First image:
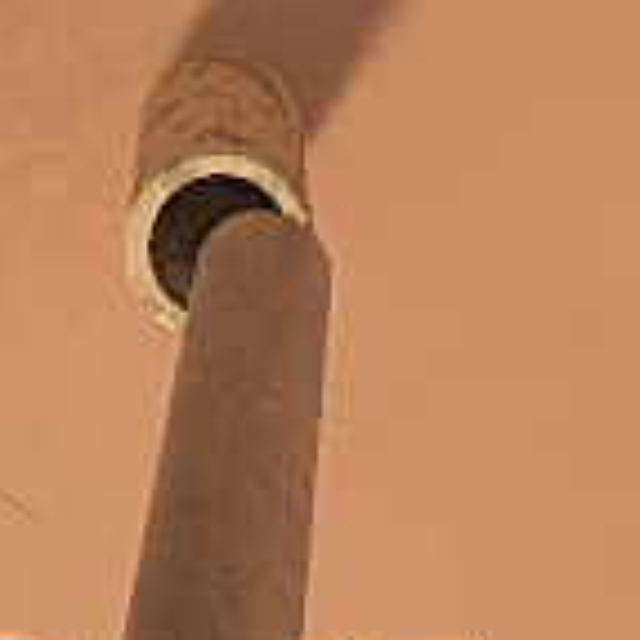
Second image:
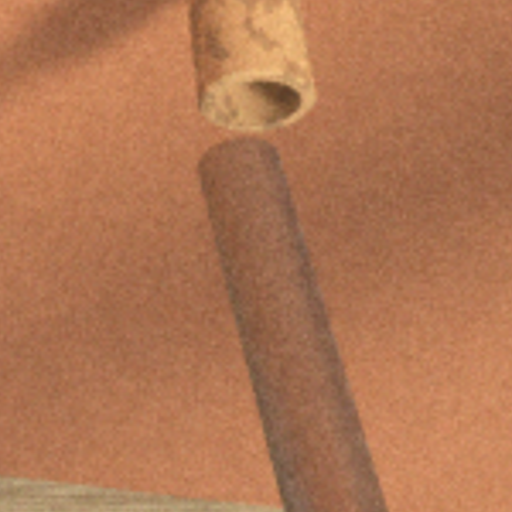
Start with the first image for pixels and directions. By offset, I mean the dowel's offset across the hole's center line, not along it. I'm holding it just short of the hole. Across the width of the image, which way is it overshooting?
To the right.

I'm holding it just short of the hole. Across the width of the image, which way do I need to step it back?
To the left.

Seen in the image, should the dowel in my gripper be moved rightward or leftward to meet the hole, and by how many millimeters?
Leftward, 3 mm

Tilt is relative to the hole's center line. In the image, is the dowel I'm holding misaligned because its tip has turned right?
Yes

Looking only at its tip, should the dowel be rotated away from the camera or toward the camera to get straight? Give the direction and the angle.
Away from the camera, 8°
